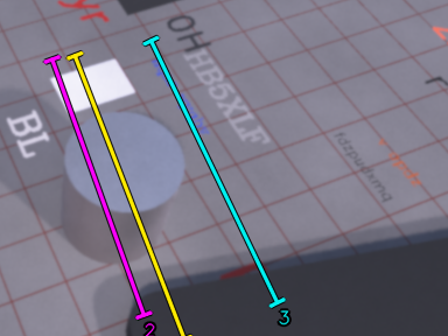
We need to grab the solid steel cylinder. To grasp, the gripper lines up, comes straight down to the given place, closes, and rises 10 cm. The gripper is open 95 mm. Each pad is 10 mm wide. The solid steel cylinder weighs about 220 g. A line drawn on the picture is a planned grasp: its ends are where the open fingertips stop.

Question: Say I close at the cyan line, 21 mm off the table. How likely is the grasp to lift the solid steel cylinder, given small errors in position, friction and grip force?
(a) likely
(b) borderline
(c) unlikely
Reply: c
